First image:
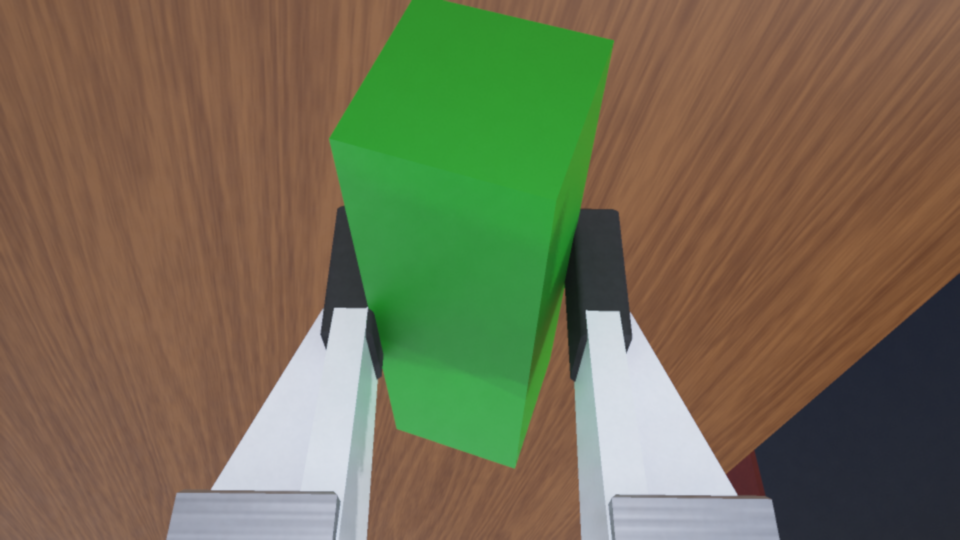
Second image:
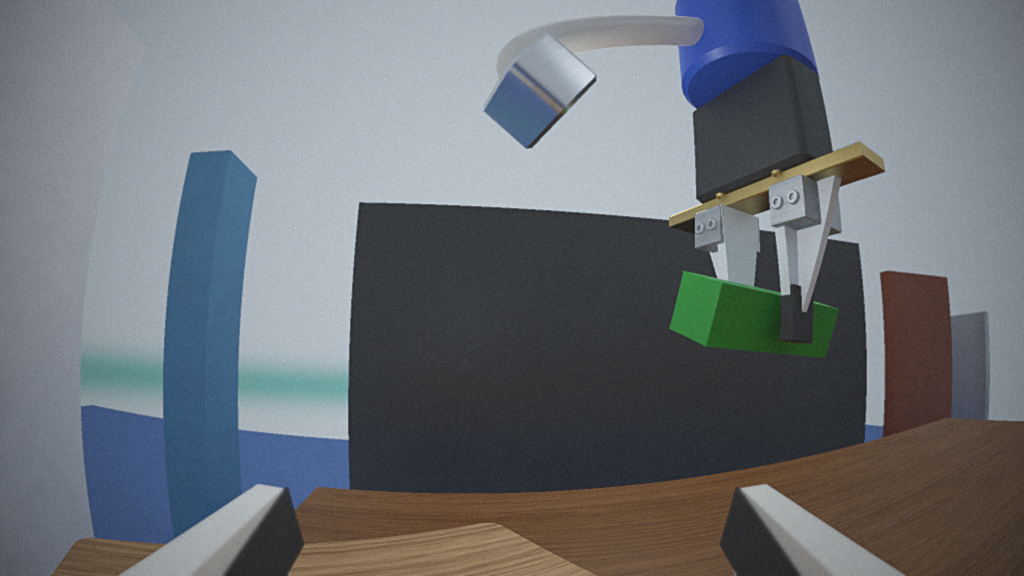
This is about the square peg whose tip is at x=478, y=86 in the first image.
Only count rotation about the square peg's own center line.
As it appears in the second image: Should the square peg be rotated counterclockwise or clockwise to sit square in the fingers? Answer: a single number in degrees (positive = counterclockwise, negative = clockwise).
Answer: 18.4
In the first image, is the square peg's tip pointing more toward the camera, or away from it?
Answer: Toward
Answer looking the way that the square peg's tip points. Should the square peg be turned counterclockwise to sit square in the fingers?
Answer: No
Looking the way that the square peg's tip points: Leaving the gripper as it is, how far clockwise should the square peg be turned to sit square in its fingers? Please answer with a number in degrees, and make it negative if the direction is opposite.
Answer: 18.4
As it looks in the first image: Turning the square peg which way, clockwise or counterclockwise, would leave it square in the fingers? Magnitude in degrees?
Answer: Counterclockwise, 18.4°
